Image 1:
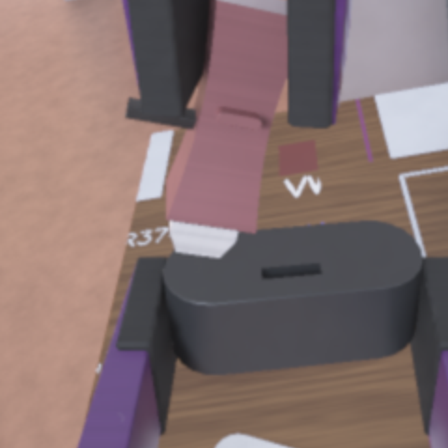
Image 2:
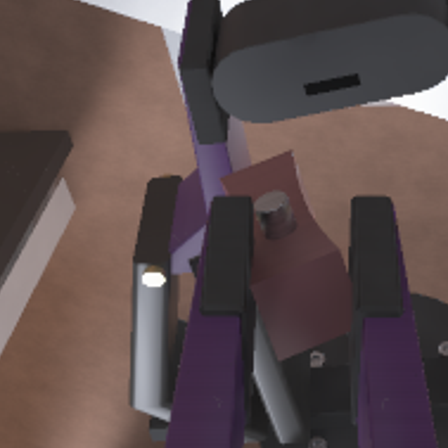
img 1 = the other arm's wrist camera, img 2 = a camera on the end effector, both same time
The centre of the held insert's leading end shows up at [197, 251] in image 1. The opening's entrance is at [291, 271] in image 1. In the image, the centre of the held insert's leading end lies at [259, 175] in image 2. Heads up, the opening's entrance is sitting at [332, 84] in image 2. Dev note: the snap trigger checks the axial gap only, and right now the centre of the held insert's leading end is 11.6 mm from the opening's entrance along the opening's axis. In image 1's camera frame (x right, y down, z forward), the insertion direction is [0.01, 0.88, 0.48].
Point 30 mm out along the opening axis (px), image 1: [289, 112]
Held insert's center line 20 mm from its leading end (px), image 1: [229, 123]
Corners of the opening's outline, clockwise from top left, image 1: [260, 268], [319, 262], [322, 274], [262, 279]
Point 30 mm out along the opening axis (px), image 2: [336, 210]
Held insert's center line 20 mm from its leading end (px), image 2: [282, 236]
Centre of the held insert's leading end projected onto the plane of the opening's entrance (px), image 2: [263, 130]
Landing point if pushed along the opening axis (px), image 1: [203, 310]
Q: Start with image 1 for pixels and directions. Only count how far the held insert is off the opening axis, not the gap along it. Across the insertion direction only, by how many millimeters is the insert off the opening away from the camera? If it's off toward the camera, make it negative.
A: -7.1 mm
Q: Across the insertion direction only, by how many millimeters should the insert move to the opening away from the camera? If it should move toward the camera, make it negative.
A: +7.1 mm
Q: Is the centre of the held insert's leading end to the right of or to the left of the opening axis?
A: Left
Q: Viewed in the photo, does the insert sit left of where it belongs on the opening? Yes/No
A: Yes
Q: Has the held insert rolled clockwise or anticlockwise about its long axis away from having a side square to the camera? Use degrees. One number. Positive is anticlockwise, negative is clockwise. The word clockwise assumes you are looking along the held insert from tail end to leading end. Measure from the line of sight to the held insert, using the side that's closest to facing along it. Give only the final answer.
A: +10
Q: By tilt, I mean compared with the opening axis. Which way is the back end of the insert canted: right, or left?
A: It's canted right.
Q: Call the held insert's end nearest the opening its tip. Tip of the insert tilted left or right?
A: Left
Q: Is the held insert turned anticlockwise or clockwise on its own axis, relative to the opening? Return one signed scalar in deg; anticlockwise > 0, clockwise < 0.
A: +1
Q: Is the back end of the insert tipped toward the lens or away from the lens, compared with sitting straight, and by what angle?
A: Away from the lens, 13°
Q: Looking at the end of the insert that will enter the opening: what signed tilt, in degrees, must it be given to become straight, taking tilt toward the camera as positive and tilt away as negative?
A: -13°
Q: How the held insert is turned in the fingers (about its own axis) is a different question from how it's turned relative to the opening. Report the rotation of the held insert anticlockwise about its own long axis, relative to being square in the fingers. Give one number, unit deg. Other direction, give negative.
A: +18
